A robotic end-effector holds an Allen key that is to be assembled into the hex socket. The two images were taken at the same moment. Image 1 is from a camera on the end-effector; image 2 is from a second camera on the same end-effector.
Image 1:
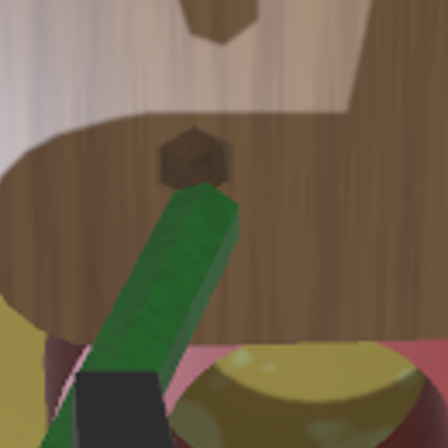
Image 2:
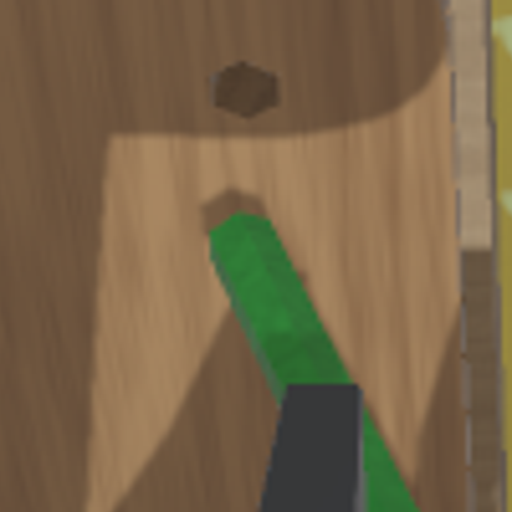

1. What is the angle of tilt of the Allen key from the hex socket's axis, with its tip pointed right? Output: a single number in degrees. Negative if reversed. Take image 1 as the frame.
21.0
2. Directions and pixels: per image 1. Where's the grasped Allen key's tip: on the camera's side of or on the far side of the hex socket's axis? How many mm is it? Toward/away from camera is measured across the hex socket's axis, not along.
camera's side, 2.9 mm
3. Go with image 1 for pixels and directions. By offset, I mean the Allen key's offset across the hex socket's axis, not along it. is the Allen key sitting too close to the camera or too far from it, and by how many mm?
too close to the camera, 2.9 mm
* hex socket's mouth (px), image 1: x=194, y=166
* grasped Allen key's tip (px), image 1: x=207, y=212
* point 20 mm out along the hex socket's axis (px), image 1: x=223, y=349
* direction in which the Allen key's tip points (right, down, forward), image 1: [0.35, -0.40, 0.85]
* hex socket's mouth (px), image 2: x=244, y=93
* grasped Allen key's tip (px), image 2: x=238, y=237
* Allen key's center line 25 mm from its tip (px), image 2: x=367, y=500
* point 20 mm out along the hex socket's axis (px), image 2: x=221, y=309
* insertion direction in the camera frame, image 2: [0.00, -0.55, 0.84]
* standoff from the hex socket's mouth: 10.6 mm
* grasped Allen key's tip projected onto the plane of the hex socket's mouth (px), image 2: x=249, y=128
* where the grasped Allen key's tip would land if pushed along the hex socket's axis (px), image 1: x=192, y=123
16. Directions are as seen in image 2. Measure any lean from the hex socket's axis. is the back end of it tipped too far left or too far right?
right
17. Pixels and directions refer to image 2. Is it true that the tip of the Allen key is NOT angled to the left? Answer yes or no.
no
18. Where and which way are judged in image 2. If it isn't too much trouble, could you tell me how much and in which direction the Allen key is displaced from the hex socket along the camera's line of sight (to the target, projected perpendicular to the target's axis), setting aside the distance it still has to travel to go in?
2.9 mm away from the camera
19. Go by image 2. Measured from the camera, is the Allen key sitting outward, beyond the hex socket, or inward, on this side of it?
Outward
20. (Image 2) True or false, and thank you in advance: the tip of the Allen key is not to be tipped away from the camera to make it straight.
True
